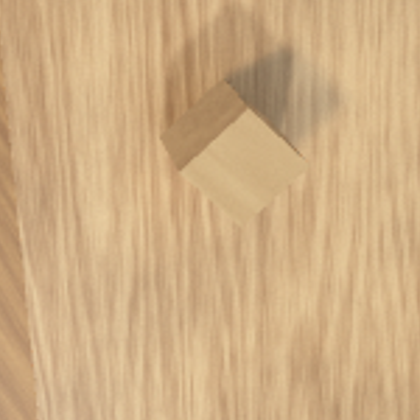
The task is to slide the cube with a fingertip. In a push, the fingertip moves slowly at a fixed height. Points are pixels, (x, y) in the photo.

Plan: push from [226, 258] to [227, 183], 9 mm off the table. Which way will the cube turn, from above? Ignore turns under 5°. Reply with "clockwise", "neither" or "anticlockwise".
neither
